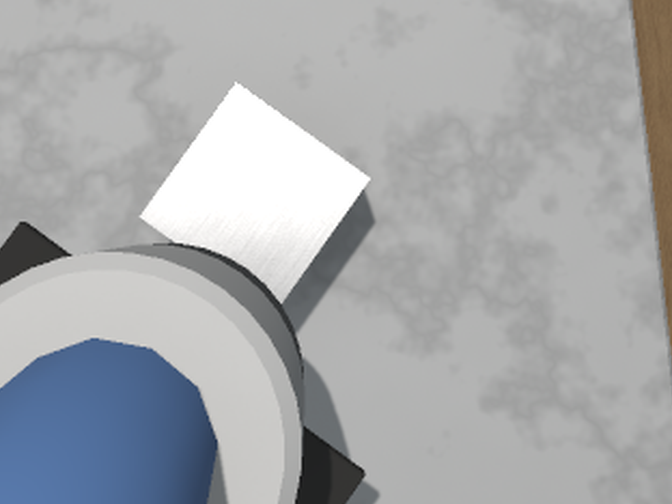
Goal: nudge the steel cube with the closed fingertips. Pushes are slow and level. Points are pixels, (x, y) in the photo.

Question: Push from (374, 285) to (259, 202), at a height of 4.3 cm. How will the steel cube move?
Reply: It slides along with almost no turn.
